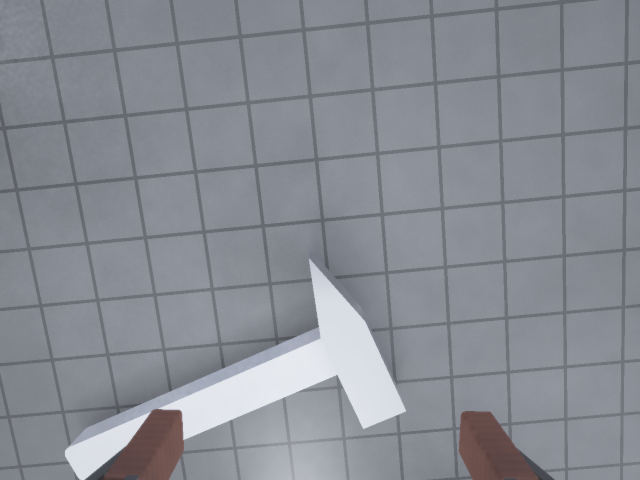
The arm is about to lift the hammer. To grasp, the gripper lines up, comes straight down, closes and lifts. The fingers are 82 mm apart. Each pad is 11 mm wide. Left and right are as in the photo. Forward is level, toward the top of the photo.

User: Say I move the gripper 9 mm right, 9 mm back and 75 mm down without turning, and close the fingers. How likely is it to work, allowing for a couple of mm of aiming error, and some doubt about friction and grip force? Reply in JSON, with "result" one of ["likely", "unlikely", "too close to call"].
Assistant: {"result": "too close to call"}
